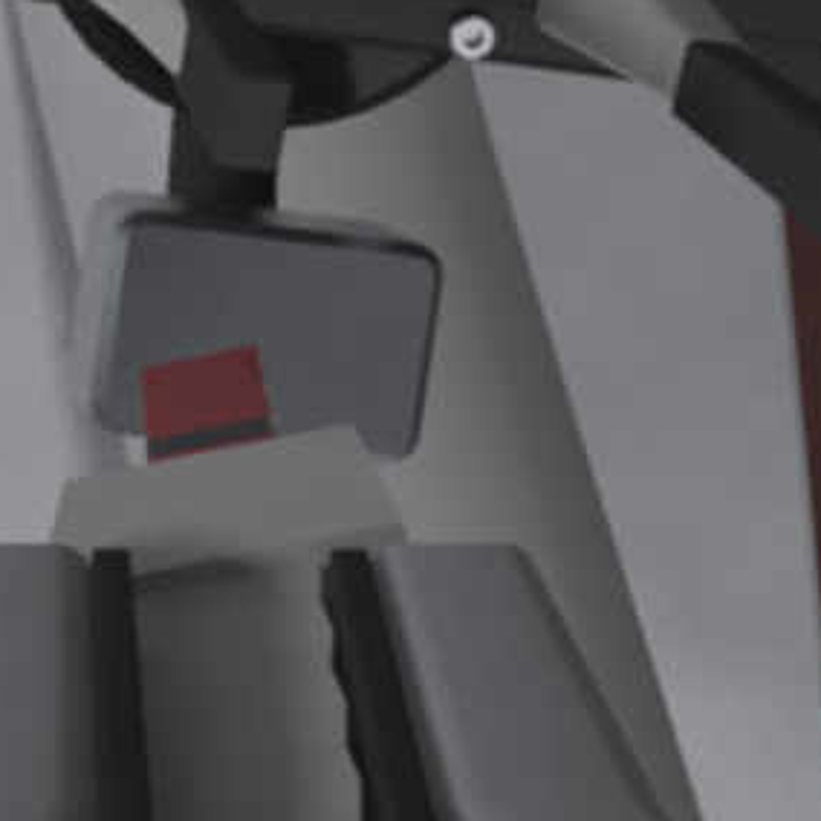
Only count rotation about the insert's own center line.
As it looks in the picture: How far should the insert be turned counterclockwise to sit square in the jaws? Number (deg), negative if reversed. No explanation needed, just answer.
-13
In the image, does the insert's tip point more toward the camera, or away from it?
away
